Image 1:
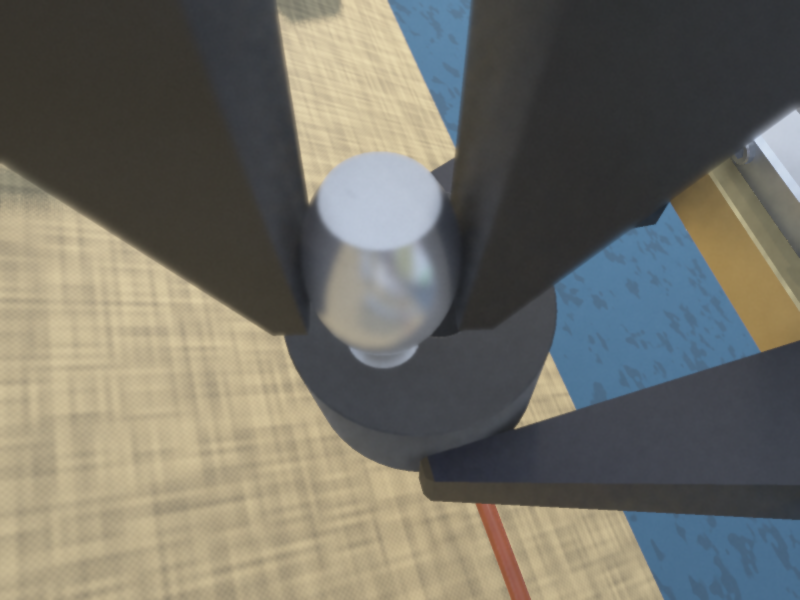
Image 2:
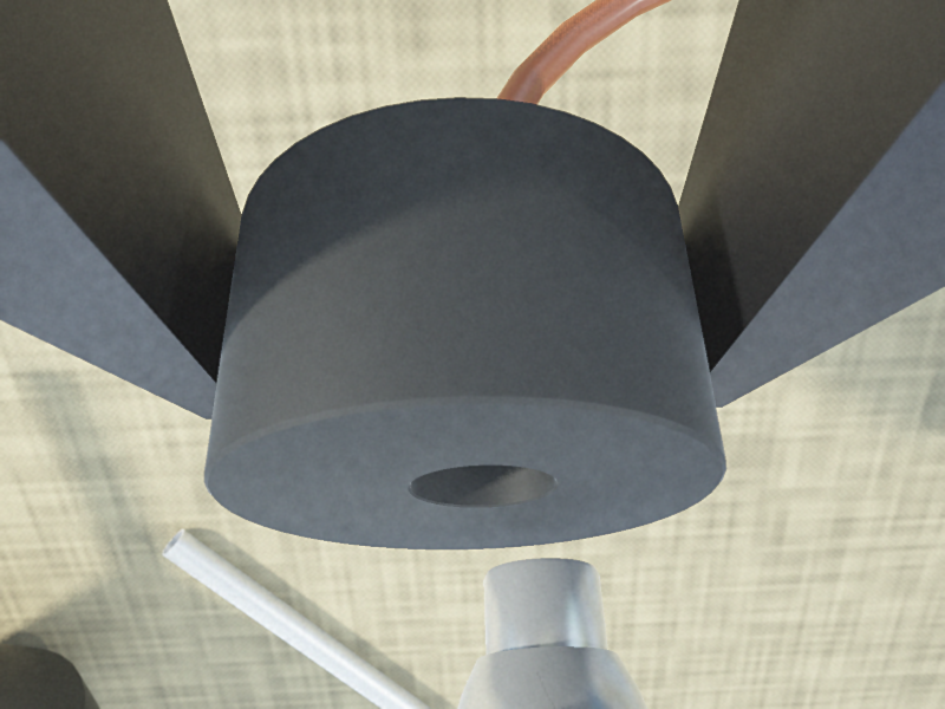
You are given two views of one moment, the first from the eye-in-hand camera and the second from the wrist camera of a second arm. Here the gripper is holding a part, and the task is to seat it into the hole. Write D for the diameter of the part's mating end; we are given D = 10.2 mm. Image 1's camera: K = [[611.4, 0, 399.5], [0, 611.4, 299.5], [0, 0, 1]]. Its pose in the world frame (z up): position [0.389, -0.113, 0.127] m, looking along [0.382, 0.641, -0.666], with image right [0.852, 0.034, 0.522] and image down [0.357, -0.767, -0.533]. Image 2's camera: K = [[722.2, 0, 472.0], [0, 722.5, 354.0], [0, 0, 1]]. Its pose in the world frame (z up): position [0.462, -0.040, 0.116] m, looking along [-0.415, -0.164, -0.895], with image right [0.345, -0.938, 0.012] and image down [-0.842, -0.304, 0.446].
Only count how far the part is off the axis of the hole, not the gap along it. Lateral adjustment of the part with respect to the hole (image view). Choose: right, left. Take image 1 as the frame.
Right
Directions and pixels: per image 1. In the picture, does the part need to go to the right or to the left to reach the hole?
It needs to go to the right.
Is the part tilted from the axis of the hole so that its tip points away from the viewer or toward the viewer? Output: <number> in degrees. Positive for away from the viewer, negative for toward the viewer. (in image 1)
-1.0
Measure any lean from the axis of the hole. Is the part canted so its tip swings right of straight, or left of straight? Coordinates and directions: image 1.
Left
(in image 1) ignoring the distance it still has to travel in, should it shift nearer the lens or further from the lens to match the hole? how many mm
further from the lens, 6.8 mm
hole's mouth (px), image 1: (439, 301)
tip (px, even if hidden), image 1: (383, 335)
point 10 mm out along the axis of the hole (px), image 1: (438, 268)
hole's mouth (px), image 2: (483, 488)
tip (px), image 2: (541, 573)
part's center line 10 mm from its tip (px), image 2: (549, 697)
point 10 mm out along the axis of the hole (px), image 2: (487, 621)
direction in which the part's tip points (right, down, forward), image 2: [-0.02, -0.85, 0.52]
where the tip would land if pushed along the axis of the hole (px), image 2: (537, 516)
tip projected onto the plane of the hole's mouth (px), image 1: (386, 349)
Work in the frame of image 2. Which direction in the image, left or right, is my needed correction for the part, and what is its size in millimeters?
Left, 4.5 mm
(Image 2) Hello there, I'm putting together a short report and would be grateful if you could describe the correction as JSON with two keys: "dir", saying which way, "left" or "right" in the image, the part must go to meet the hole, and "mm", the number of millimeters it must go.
{"dir": "left", "mm": 4.5}
